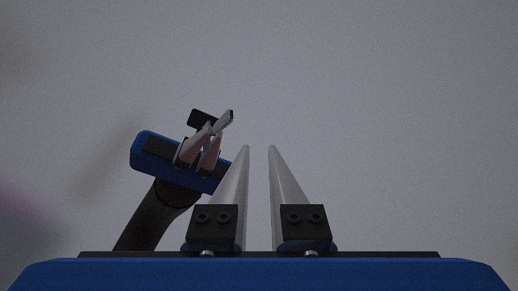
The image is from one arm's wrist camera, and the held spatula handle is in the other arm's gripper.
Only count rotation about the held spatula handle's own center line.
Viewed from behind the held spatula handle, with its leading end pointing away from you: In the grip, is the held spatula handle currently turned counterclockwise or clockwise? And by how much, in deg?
23° clockwise
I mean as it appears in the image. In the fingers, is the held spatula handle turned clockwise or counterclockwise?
counterclockwise
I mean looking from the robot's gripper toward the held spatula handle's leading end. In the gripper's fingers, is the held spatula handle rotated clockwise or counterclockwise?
clockwise
